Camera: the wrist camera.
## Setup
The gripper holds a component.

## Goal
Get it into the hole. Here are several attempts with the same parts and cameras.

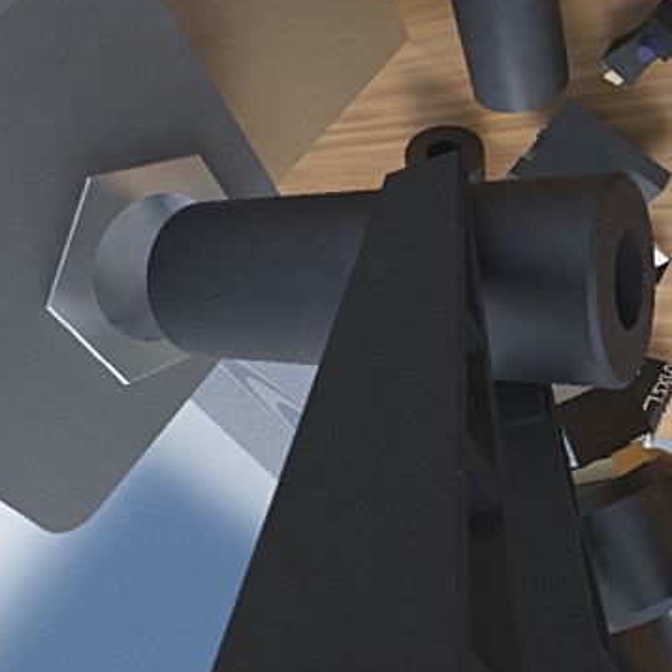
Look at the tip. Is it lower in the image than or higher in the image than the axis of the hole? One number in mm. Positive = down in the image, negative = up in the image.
-0.8
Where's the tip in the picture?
(211, 279)
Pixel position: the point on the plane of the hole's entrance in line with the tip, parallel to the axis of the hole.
(142, 258)

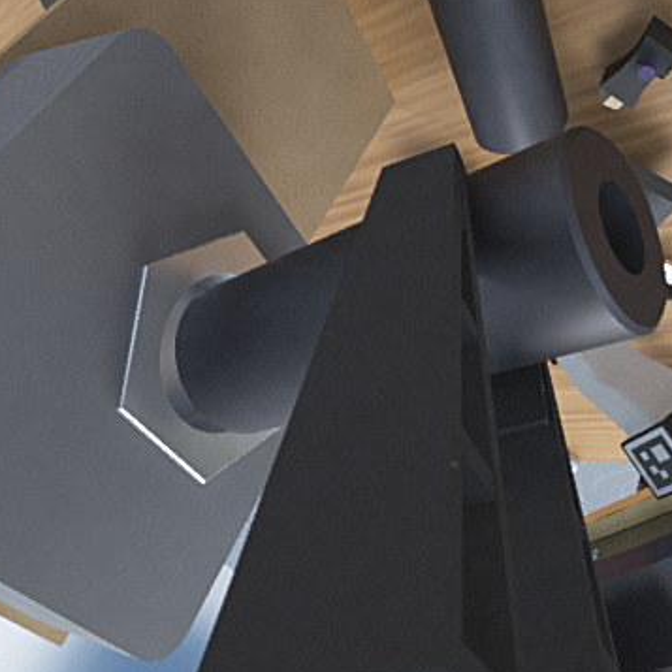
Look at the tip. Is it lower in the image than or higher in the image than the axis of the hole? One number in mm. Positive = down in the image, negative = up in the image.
0.9
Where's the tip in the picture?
(241, 357)
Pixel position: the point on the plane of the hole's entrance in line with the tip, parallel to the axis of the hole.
(217, 355)

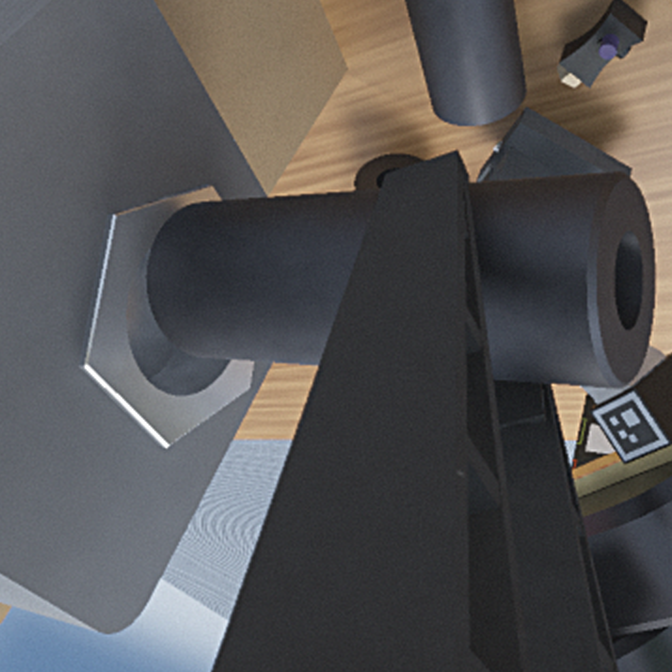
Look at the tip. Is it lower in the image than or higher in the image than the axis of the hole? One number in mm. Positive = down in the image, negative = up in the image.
-8.4
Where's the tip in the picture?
(211, 279)
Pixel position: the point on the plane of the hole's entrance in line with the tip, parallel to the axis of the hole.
(195, 278)

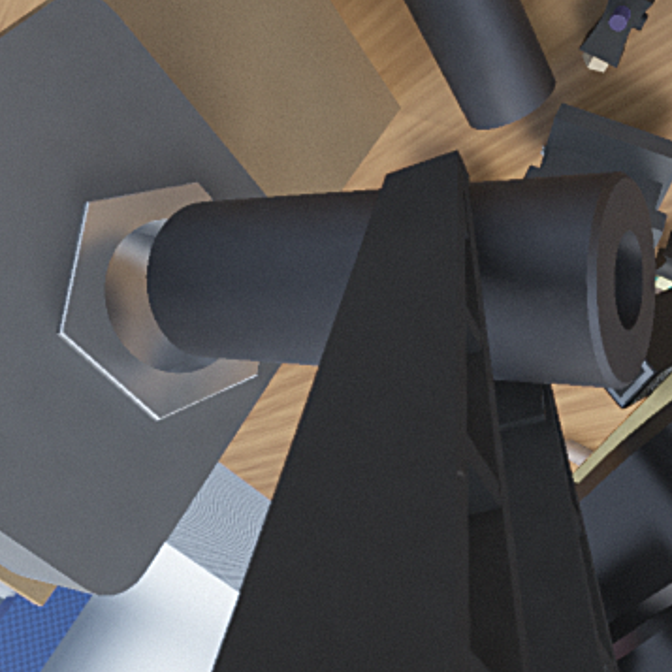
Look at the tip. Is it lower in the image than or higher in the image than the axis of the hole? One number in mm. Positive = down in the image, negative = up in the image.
-2.2
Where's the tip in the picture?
(211, 279)
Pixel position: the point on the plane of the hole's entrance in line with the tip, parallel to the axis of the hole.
(166, 290)

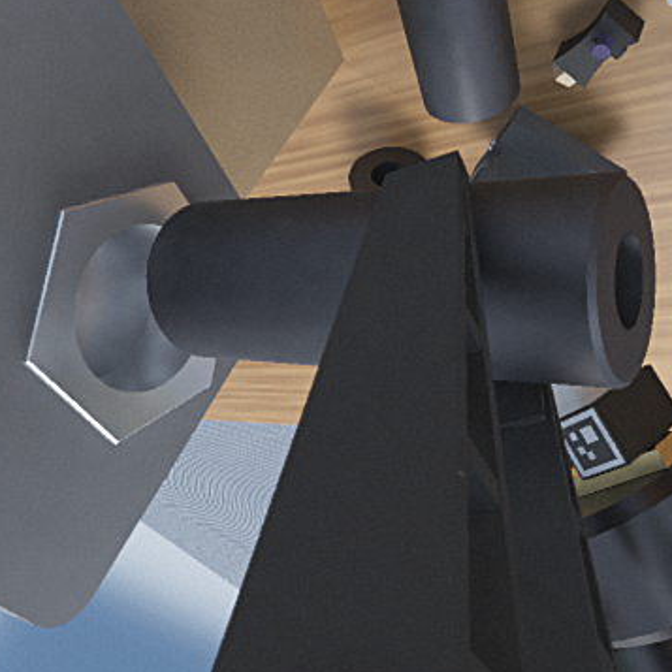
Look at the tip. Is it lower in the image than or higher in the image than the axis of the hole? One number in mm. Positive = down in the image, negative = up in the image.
-9.0
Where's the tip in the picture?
(211, 279)
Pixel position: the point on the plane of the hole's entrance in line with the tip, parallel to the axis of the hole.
(170, 275)

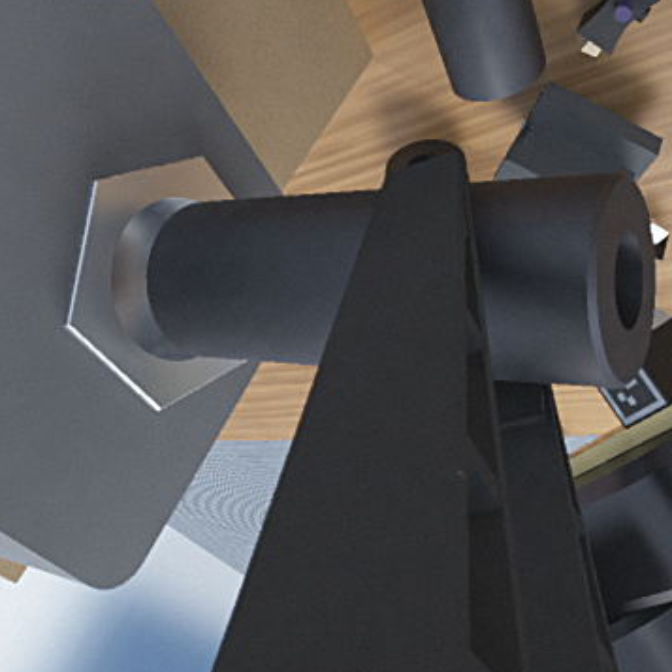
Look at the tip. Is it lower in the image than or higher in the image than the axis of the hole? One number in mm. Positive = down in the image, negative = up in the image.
0.0
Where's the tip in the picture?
(211, 279)
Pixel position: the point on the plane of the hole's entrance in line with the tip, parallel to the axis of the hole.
(182, 279)

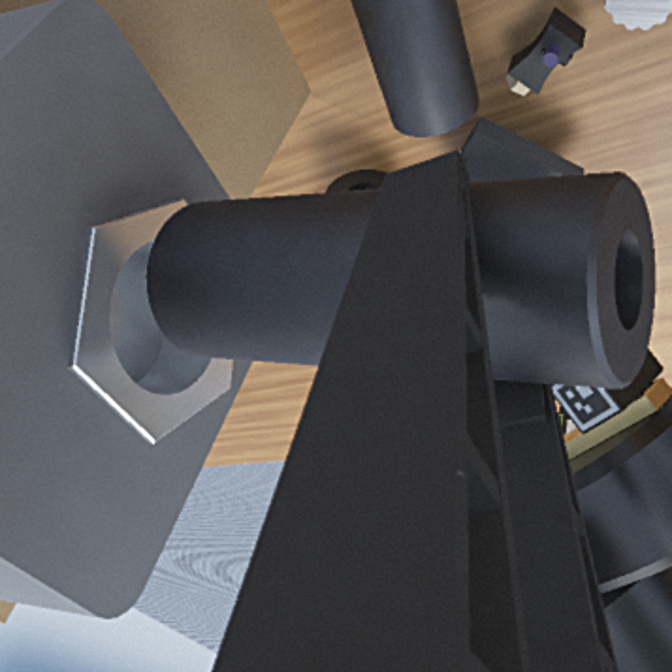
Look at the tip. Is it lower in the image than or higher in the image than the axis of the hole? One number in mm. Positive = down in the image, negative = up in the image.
-9.2
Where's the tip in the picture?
(211, 279)
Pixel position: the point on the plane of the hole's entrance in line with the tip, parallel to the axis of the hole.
(147, 282)

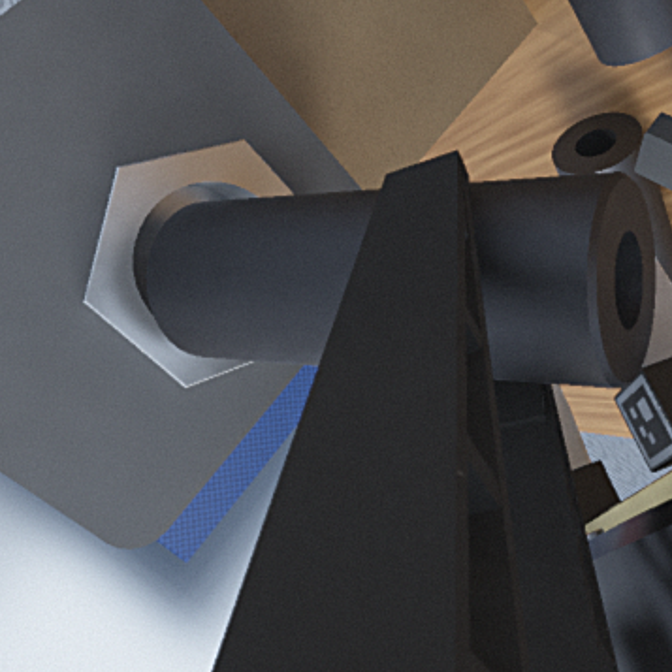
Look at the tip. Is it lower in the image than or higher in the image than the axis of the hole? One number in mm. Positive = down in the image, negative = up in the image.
4.6
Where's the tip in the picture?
(211, 279)
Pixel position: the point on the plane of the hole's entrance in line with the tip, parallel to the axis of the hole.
(199, 277)
